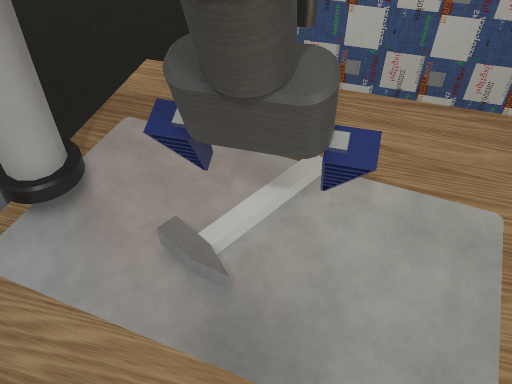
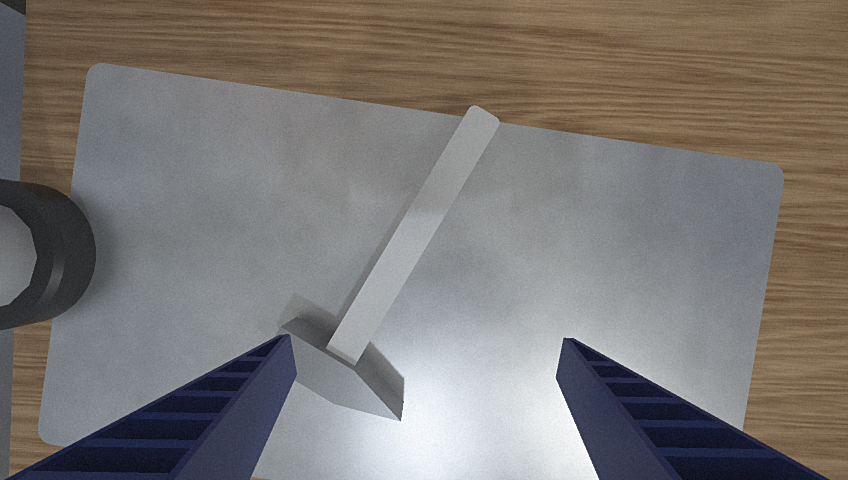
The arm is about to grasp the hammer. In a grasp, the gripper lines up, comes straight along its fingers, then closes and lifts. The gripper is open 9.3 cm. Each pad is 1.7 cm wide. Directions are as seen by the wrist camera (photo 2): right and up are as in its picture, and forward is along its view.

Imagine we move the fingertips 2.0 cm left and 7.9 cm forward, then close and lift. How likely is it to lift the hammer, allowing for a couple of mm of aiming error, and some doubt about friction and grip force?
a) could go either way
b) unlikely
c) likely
b

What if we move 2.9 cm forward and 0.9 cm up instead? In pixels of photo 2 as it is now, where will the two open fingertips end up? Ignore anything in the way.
(320, 311) and (530, 314)

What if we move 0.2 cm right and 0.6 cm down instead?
(298, 370) and (564, 374)

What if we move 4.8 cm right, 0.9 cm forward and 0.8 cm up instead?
(430, 326) and (677, 329)

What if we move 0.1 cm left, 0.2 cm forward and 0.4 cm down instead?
(292, 363) and (552, 367)
